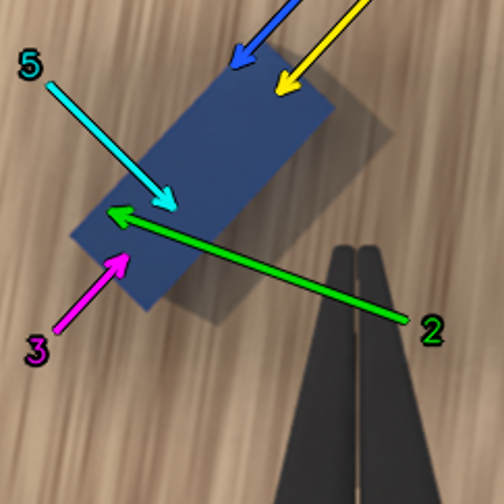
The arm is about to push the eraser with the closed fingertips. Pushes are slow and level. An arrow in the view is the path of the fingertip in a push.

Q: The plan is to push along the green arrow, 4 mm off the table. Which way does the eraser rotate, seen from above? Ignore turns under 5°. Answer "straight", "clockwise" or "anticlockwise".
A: clockwise
